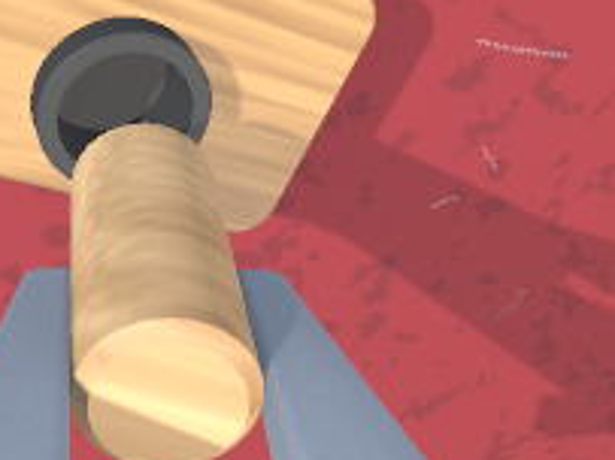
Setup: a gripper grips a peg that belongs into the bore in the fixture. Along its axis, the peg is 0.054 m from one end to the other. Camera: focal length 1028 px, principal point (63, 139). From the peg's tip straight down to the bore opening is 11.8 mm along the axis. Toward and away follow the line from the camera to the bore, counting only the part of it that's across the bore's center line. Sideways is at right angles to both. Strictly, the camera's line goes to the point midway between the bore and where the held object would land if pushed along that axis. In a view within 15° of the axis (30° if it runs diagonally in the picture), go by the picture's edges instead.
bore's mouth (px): (125, 115)
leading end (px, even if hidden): (141, 180)
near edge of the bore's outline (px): (99, 60)
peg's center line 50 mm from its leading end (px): (165, 387)
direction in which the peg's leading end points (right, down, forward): [0.01, -0.45, 0.89]
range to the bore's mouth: 17.4 cm
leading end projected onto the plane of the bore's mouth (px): (124, 144)
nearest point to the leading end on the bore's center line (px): (142, 151)
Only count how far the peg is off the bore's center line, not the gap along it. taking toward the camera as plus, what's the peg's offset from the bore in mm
-5 mm
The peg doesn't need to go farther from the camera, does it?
No, it doesn't.
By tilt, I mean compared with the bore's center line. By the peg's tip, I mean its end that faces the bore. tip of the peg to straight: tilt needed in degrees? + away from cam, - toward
-7.3°
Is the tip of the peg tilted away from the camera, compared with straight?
Yes
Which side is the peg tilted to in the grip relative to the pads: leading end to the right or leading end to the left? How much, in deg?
0.0°
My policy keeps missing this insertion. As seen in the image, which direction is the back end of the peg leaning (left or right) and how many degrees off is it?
Left, 8.6 degrees
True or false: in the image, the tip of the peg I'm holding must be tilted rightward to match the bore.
False
